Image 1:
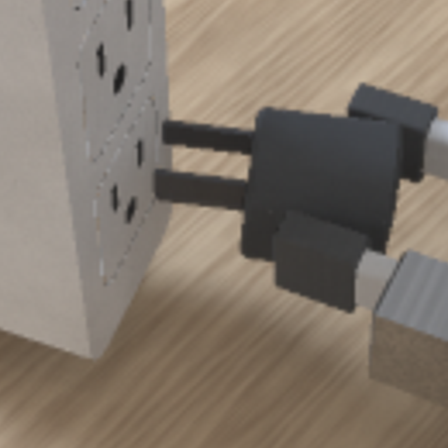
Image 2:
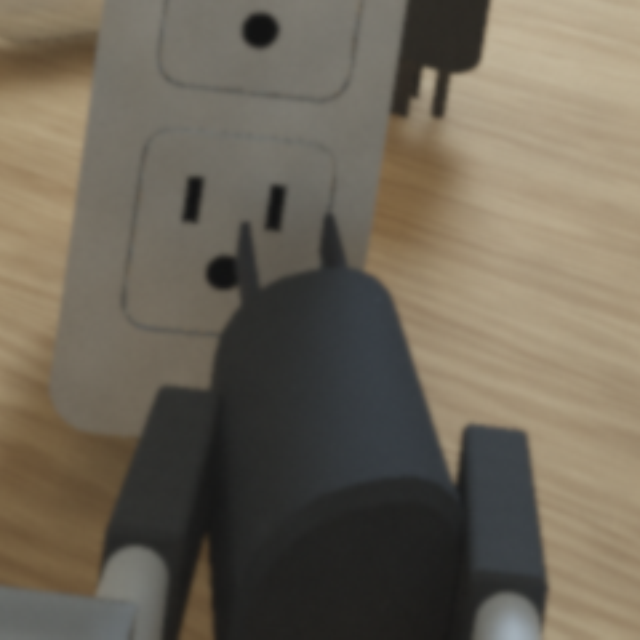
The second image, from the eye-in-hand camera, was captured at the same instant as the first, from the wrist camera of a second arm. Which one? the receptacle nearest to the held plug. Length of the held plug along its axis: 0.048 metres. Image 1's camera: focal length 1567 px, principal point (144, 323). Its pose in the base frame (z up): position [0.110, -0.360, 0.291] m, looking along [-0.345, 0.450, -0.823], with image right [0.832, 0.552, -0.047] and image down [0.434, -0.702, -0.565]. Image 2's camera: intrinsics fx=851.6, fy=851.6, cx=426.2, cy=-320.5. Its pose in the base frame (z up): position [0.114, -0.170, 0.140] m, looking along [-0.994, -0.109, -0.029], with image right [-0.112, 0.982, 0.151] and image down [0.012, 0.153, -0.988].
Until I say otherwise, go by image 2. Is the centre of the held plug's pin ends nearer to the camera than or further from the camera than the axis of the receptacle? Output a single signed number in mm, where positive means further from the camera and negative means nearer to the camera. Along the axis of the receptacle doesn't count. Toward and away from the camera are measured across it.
1.7
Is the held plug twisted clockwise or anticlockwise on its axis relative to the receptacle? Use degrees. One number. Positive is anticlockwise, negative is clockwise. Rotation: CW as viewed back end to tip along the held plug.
1
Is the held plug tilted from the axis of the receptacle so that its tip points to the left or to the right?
left
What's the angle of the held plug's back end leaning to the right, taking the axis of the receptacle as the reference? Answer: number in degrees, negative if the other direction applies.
14
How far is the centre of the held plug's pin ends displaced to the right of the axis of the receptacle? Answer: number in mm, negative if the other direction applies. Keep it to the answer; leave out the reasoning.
8.4
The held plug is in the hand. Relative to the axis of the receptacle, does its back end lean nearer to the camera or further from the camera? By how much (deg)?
further, 3°
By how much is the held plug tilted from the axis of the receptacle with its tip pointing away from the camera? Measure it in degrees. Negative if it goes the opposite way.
-3
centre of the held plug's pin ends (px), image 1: (157, 171)
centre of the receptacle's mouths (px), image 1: (129, 192)
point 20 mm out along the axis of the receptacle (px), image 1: (222, 219)
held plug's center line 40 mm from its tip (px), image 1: (353, 196)
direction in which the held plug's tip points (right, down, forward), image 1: [-0.99, -0.13, 0.07]
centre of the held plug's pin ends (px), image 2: (280, 265)
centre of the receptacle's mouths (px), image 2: (229, 235)
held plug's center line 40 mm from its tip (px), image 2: (333, 557)
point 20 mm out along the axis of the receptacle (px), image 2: (205, 341)
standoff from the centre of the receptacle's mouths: 2.6 mm
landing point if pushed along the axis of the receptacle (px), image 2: (282, 253)
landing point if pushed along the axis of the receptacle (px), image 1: (145, 168)
